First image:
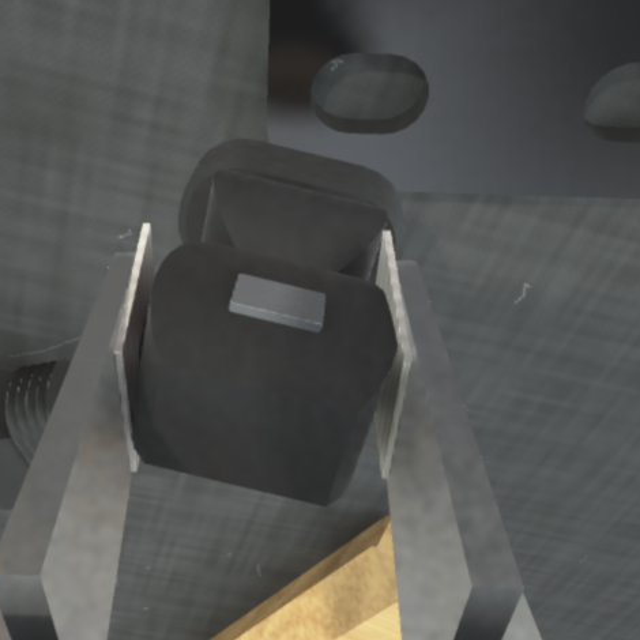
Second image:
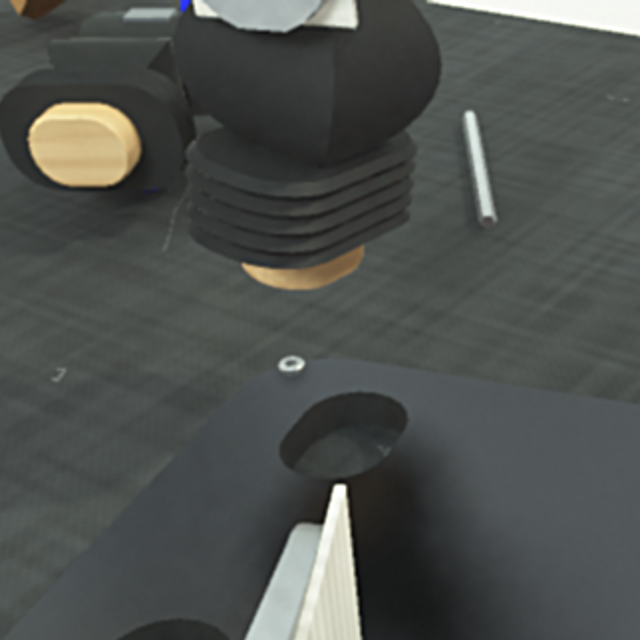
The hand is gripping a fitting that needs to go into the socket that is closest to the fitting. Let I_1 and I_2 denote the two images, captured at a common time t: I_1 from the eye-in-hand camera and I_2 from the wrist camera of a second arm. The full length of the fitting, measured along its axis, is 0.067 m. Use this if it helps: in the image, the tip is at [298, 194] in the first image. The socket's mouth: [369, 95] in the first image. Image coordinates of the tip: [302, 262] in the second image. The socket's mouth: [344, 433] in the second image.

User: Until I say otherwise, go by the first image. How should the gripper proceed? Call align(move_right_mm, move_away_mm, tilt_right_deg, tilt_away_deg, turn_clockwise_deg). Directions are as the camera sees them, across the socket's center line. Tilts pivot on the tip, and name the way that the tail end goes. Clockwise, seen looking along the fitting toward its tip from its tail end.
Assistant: align(14.5, -7.7, 4, 11, -10)

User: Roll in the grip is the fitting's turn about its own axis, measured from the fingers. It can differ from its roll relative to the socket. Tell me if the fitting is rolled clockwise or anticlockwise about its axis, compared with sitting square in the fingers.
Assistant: Clockwise

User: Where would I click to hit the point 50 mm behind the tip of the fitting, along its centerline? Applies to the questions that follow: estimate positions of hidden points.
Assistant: [265, 350]

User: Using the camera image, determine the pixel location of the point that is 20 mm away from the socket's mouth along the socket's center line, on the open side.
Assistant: [379, 149]

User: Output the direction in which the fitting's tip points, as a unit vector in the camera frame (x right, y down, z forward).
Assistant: [0.11, -0.48, 0.87]

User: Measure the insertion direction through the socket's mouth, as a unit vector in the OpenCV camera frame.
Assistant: [0.01, -0.64, 0.77]

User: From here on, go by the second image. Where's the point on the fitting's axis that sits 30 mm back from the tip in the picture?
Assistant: [313, 44]

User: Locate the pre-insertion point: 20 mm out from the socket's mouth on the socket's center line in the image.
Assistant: [323, 310]

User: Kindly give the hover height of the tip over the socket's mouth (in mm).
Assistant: 19.4 mm

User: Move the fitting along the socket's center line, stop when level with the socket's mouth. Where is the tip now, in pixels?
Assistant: [323, 376]

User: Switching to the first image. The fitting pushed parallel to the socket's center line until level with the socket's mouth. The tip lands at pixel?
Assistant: [297, 139]
